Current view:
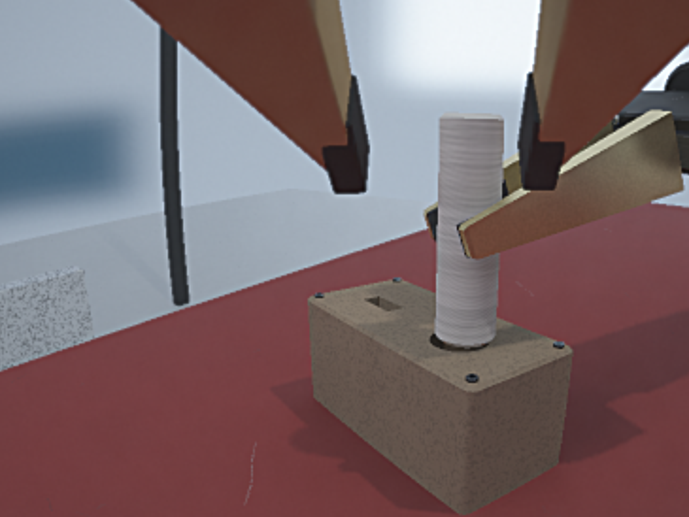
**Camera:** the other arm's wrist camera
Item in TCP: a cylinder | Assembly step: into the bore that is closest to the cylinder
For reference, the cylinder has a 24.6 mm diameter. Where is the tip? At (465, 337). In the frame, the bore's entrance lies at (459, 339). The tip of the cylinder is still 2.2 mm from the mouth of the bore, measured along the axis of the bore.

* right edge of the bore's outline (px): (489, 340)
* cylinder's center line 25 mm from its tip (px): (467, 279)
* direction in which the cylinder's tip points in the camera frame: [-0.01, 0.97, 0.24]
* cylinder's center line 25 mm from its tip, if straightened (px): (467, 279)
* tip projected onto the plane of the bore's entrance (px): (464, 342)
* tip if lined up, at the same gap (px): (459, 334)

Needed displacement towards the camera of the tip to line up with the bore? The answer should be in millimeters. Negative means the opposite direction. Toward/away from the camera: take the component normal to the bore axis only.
-3

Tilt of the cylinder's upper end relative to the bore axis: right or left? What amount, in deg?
0°
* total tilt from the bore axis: 0°
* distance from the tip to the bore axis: 4 mm
